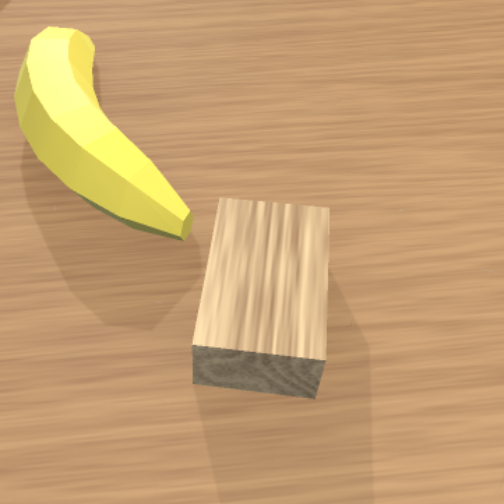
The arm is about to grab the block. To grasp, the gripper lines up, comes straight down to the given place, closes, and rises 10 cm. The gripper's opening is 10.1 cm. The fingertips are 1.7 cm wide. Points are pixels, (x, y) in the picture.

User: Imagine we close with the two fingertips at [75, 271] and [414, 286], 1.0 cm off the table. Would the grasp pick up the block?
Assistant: Yes.
